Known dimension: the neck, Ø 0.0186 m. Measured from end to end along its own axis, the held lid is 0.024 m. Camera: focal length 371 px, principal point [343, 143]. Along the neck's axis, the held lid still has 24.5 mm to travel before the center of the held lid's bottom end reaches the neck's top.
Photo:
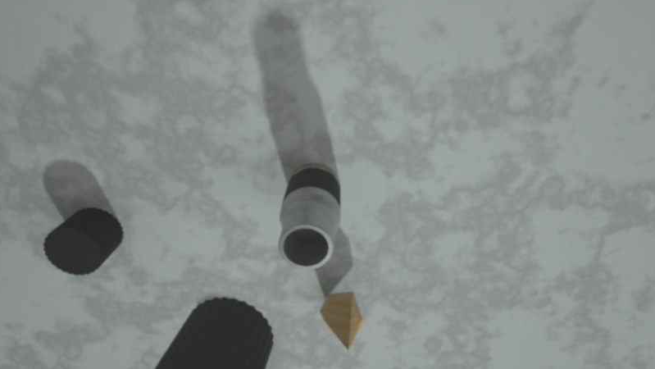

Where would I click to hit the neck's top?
[305, 247]
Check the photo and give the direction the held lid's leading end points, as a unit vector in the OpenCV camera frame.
[0.09, -0.31, 0.95]
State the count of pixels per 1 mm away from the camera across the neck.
2.5
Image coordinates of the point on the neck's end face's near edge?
[312, 224]
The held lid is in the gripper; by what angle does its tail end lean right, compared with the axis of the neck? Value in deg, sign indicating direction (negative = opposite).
-6
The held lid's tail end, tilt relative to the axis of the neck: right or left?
Left
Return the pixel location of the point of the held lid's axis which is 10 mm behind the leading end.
[215, 364]
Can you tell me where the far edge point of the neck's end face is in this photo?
[299, 269]
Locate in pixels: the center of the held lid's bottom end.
[230, 333]
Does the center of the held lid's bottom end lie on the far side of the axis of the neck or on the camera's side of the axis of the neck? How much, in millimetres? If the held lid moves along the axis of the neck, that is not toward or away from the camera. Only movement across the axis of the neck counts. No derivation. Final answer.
15.5 mm to the far side
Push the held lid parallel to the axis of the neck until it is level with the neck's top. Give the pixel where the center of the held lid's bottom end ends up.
[250, 274]
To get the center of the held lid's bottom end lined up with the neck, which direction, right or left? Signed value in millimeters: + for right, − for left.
+16.2
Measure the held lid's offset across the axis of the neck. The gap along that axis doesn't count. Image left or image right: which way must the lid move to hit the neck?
Image right
